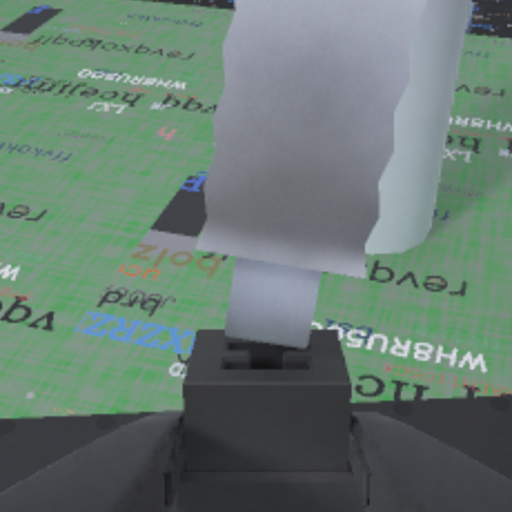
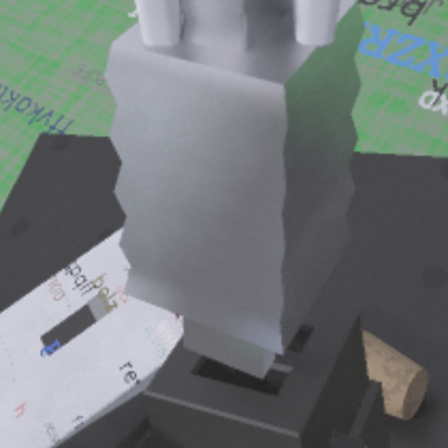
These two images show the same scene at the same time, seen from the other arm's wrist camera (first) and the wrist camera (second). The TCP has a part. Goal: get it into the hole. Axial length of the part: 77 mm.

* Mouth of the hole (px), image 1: (267, 353)
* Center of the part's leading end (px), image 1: (266, 330)
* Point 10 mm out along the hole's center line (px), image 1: (267, 295)
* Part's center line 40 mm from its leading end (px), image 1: (312, 68)
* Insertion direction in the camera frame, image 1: [0.00, 0.93, 0.38]
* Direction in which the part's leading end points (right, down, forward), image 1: [-0.17, 0.92, 0.37]
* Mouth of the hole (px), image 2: (253, 349)
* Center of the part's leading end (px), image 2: (242, 334)
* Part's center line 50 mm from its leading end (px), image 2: (239, 46)
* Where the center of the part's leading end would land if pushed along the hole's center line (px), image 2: (247, 358)
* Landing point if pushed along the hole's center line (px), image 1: (266, 357)
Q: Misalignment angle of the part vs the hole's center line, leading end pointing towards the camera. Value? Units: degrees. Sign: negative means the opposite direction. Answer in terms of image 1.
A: 0
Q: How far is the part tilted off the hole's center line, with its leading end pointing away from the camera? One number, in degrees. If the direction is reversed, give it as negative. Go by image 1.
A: 0
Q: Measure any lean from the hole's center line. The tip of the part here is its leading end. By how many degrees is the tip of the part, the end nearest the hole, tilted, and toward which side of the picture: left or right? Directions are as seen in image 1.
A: 10° to the left
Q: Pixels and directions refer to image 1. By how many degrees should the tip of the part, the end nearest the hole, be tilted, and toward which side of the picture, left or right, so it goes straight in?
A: 10° to the right
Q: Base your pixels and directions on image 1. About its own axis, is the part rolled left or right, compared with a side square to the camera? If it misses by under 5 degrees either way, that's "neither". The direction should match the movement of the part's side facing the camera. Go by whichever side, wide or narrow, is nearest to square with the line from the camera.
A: neither
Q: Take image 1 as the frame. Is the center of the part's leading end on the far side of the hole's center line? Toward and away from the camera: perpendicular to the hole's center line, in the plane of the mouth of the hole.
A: No
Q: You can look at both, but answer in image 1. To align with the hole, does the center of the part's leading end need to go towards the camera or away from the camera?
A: Away
